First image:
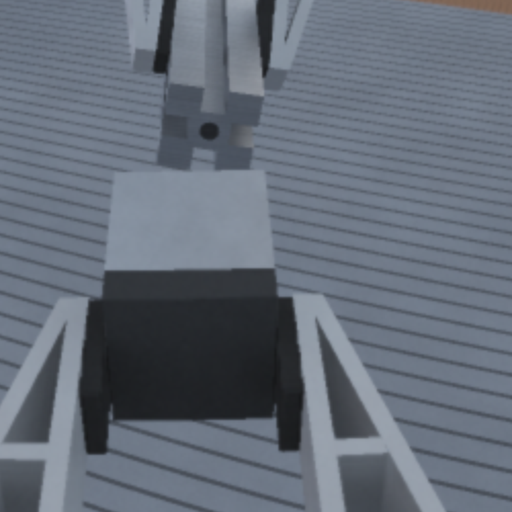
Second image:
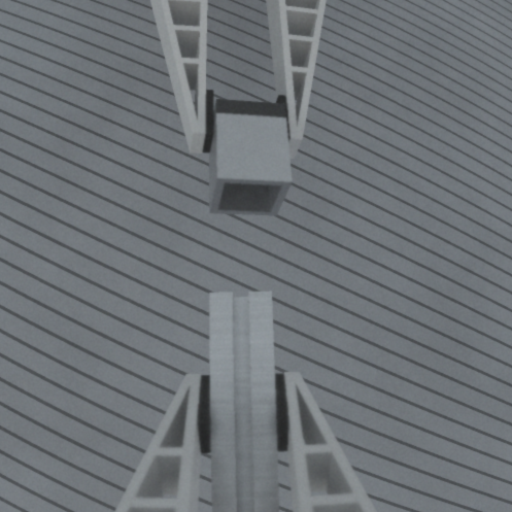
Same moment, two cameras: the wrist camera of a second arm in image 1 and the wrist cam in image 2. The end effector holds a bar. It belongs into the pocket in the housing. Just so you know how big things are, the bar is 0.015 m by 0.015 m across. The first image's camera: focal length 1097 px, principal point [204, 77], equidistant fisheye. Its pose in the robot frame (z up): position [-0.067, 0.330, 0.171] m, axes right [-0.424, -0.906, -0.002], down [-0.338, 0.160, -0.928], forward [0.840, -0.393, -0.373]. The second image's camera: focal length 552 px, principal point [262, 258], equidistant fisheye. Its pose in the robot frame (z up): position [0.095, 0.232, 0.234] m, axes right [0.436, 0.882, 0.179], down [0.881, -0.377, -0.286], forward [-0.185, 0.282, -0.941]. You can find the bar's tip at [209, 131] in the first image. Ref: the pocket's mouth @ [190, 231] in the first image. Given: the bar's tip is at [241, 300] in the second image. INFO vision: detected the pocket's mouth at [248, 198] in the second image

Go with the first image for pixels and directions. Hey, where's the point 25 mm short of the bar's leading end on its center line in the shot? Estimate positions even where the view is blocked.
[209, 63]
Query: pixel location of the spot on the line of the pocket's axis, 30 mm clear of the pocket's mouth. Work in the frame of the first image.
[190, 121]
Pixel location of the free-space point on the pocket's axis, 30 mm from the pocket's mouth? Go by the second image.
[253, 303]
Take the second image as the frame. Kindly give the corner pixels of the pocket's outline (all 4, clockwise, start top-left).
[224, 182], [282, 185], [270, 212], [217, 210]
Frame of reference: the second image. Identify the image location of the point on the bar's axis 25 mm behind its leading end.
[243, 399]
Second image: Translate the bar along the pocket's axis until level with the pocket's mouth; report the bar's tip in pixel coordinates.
[237, 200]
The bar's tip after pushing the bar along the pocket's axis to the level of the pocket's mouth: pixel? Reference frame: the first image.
[212, 239]
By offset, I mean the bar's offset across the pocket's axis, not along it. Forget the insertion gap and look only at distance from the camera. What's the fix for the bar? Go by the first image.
Move it toward the camera.
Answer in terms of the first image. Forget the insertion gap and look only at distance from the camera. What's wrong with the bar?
Too far from the camera.
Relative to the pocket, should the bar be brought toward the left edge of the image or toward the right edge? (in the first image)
It should be brought toward the left edge.
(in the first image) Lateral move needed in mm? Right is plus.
-3 mm
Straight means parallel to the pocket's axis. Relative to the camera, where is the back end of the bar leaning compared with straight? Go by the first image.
Away from the camera
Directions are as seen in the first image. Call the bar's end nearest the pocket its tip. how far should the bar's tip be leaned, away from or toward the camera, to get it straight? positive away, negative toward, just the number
+2°
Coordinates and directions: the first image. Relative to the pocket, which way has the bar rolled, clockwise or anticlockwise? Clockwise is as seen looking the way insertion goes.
anticlockwise
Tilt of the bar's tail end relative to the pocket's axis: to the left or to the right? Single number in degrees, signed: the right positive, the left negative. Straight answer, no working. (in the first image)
1
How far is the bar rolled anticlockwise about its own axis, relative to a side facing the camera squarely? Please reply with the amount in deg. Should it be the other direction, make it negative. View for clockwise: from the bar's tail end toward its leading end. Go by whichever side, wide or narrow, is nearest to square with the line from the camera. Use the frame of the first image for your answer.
9
